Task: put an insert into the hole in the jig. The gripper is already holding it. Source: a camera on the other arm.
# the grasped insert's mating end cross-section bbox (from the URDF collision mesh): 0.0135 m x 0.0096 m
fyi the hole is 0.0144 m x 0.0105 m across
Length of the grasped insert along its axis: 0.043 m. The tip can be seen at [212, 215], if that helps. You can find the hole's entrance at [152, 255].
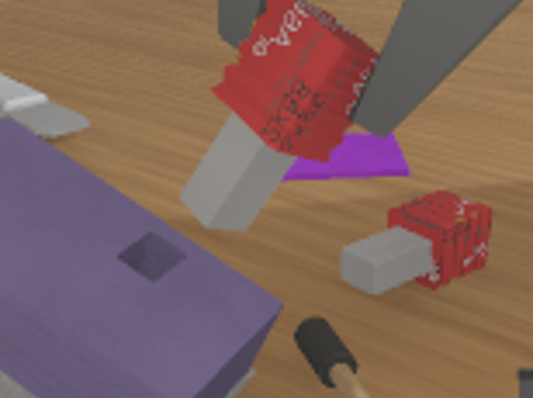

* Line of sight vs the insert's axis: 70°
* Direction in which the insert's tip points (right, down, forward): [-0.53, 0.72, 0.45]
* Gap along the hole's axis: 20.5 mm
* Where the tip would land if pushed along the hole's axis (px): [182, 287]
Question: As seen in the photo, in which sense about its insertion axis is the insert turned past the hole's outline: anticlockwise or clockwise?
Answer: clockwise
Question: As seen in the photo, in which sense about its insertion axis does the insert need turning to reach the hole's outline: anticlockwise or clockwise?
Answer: anticlockwise
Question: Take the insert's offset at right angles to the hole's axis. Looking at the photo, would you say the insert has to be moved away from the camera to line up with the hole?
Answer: Yes
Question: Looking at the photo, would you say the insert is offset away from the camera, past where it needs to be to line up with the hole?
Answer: No
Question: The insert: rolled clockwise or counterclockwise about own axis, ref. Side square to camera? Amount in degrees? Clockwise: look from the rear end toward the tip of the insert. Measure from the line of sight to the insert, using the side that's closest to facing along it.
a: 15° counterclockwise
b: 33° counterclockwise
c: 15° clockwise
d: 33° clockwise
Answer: d
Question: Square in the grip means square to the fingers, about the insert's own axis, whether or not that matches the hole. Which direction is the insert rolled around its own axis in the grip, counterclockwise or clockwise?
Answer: Clockwise
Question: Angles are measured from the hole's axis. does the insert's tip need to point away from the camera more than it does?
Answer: yes
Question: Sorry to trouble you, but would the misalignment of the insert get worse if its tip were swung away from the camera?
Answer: No
